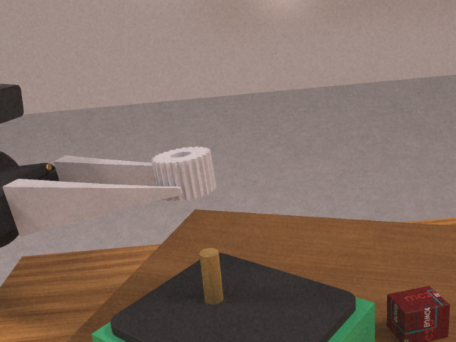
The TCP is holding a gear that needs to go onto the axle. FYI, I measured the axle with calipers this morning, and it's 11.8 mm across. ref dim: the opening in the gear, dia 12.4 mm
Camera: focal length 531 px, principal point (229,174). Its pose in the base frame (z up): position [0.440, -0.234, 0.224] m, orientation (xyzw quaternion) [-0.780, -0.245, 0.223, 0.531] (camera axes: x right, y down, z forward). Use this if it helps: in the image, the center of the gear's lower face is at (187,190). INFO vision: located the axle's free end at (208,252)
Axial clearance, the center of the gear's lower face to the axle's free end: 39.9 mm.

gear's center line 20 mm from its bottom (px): (181,159)
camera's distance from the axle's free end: 33.0 cm
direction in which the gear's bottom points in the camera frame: [0.15, 0.95, 0.28]
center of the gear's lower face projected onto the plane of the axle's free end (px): (194,250)
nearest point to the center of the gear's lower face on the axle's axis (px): (202,192)
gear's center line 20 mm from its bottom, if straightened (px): (183,159)
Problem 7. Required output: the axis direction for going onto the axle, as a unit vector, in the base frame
[0.00, 0.00, -1.00]
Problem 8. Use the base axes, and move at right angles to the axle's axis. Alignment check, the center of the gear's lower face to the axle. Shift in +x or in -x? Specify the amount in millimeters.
+x, 9.8 mm
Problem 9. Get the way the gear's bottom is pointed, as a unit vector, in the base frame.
[0.08, -0.01, -1.00]
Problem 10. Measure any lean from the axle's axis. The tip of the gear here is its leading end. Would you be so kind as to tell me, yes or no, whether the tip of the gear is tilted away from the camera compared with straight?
No
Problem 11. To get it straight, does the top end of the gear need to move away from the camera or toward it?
Toward
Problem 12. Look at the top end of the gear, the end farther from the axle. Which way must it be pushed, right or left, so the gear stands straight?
Right
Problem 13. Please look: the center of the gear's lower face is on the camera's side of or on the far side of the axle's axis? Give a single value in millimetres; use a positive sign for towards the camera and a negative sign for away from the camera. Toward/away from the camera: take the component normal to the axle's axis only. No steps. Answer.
-5.3
